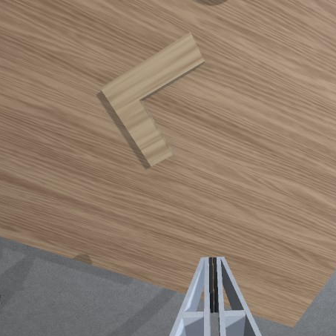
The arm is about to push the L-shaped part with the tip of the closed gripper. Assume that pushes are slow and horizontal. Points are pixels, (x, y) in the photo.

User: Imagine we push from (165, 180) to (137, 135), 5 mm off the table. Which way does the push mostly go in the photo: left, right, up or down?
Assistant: up

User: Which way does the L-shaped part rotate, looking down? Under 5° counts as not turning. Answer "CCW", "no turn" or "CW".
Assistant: CW
